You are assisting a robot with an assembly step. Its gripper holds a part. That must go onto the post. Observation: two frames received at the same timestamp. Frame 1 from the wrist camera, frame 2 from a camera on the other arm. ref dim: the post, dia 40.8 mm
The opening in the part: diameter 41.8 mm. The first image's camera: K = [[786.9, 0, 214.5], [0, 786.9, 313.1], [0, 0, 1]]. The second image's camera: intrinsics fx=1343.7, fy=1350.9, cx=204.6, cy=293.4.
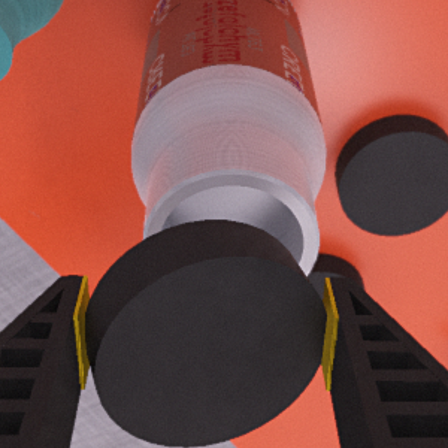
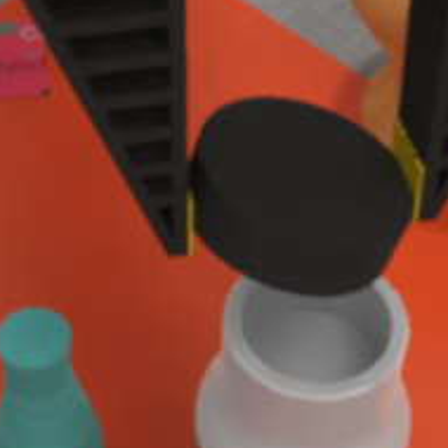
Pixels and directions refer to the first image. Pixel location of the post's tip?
x=231, y=247
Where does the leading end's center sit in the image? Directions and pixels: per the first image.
x=196, y=318
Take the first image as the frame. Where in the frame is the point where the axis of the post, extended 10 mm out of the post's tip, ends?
x=232, y=275
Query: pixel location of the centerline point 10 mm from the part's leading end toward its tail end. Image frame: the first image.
x=211, y=349
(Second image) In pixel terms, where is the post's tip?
x=316, y=320
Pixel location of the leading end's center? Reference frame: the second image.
x=287, y=217
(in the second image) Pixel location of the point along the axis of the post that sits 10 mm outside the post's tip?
x=320, y=291
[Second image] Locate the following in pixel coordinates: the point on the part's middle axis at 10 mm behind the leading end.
x=303, y=180
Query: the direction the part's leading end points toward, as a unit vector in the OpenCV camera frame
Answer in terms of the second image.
[-0.28, 0.69, 0.67]
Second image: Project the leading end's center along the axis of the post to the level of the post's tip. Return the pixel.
x=277, y=307
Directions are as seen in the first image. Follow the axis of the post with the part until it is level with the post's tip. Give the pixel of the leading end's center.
x=198, y=229
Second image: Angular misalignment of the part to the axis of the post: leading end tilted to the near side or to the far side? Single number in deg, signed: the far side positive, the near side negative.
-10
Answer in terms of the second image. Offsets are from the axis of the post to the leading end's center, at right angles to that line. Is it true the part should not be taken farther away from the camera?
Yes
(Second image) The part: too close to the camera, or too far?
Too far
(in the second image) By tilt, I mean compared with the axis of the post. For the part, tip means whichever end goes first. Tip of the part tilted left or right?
Left
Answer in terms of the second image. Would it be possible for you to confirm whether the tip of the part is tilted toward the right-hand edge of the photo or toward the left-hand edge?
It is tilted toward the left-hand edge.
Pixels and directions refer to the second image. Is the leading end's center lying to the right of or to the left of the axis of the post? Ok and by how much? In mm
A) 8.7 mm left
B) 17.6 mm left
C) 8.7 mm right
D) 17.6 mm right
A
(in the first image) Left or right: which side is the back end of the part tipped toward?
Right
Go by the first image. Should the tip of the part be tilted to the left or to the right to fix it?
The tip should be tilted to the right.
